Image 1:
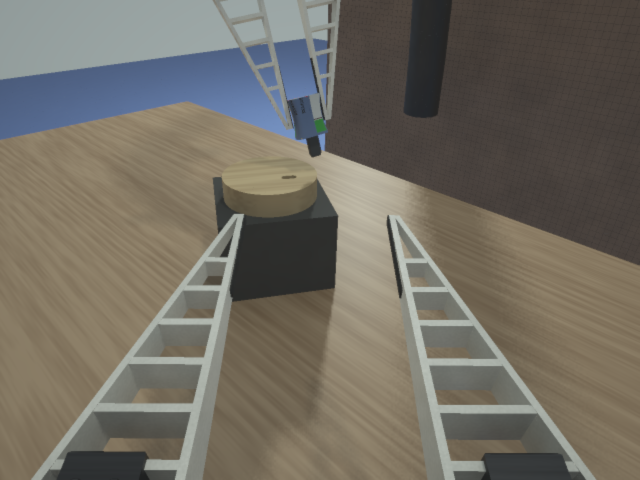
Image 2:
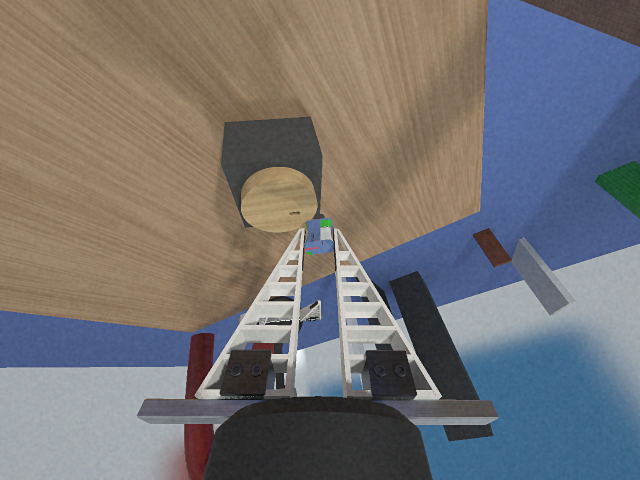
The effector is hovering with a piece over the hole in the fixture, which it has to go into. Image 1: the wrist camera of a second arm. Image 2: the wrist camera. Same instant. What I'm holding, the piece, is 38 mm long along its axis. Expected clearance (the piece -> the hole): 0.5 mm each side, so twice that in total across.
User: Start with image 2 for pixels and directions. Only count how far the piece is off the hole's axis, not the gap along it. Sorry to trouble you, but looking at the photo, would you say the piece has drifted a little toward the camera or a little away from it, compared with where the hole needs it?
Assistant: toward
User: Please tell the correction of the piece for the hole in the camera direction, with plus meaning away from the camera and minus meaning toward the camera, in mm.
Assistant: +4.4 mm
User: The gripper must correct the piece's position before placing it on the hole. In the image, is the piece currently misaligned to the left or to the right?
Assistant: To the right
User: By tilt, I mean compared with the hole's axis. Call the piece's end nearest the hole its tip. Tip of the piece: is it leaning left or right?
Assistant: Right.
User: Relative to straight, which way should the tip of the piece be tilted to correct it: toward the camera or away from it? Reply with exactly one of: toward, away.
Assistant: toward
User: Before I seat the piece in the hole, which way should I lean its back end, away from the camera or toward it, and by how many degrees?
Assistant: Away from the camera, by 15.5 degrees.
